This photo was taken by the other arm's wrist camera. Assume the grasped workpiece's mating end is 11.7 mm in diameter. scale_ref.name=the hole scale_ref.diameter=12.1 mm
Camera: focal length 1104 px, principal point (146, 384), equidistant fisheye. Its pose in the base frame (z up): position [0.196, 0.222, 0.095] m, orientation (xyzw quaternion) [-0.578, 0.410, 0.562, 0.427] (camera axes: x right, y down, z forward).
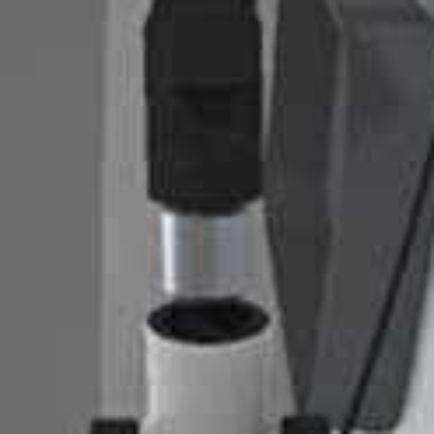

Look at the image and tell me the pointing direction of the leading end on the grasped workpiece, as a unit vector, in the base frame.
[-1.00, 0.08, -0.06]

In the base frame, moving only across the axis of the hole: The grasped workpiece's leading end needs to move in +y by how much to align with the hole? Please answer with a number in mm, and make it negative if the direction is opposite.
-2.7

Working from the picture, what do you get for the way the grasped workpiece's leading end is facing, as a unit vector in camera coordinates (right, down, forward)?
[0.03, 0.93, 0.37]

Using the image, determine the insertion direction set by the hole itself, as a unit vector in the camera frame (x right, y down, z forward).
[0.04, 0.89, 0.46]

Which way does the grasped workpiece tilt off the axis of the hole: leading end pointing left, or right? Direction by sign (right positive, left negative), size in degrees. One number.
0

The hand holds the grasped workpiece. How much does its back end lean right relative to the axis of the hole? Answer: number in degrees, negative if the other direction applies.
0

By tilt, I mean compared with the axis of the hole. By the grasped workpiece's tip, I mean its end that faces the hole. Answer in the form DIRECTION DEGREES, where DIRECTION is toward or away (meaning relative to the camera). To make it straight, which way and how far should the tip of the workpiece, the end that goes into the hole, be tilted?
away 5

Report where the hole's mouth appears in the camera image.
(208, 319)

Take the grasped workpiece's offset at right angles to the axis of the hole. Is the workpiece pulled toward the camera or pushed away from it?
pushed

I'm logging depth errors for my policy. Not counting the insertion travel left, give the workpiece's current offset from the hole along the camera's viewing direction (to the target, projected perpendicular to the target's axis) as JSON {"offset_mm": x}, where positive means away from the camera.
{"offset_mm": 2.8}

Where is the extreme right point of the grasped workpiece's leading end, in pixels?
(237, 297)

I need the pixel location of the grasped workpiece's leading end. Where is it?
(206, 297)

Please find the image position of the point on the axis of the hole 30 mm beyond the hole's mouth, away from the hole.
(204, 96)

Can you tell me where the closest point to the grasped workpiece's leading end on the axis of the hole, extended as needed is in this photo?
(208, 305)

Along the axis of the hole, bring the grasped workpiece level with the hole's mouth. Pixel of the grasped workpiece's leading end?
(206, 311)

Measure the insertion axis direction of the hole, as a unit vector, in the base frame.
[-0.98, 0.17, -0.07]

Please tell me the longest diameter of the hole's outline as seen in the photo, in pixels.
91 px

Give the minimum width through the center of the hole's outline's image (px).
37 px
